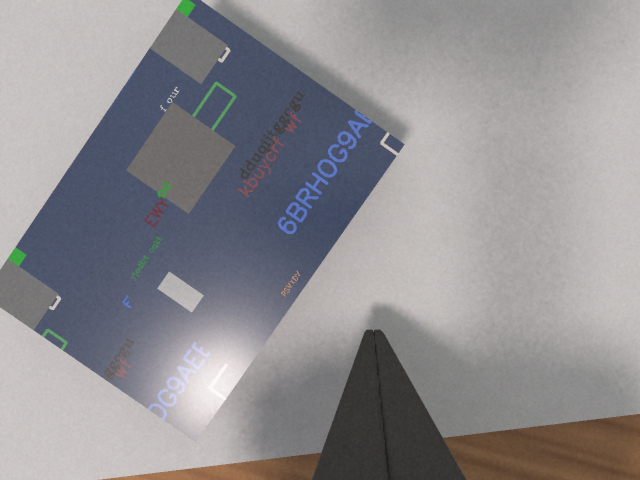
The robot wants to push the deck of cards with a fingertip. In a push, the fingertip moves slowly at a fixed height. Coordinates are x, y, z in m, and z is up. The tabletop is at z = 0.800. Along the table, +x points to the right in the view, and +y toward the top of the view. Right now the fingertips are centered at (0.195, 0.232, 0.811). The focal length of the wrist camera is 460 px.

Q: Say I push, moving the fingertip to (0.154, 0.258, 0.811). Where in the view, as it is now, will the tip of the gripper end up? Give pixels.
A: (221, 236)

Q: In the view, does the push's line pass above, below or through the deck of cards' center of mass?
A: Through it

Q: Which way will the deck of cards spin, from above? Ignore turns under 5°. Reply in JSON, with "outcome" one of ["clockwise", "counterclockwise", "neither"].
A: {"outcome": "neither"}
